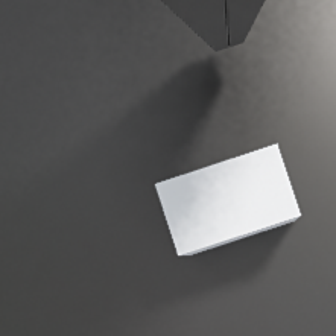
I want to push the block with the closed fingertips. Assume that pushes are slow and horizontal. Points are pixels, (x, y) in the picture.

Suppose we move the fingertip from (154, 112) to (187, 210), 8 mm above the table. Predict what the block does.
It slides, and turns counterclockwise by about 30° (seen from above).
